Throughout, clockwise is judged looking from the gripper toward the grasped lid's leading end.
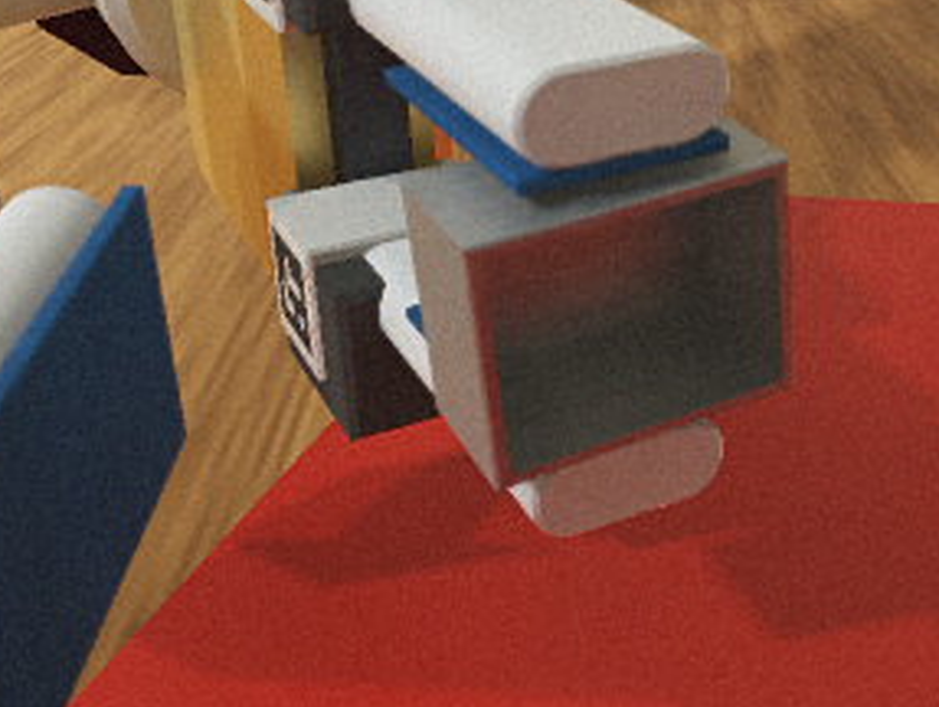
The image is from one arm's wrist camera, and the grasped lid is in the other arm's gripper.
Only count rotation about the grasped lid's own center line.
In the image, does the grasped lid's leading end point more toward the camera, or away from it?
toward
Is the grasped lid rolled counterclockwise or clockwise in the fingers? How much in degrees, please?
clockwise, 4°
